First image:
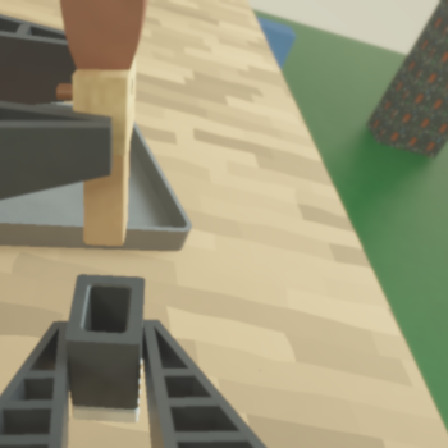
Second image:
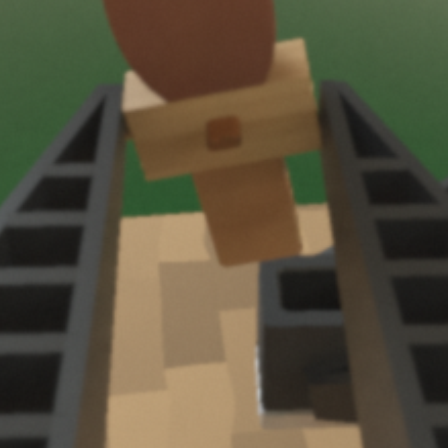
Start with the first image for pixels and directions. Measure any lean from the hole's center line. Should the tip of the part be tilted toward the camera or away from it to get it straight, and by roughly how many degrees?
Away from the camera, 12°
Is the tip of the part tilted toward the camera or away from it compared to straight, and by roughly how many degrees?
Toward the camera, 12°
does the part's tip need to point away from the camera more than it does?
yes
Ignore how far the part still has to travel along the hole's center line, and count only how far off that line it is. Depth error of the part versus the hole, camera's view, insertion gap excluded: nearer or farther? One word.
farther
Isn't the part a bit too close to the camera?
No
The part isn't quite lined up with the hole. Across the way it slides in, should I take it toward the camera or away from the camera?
toward
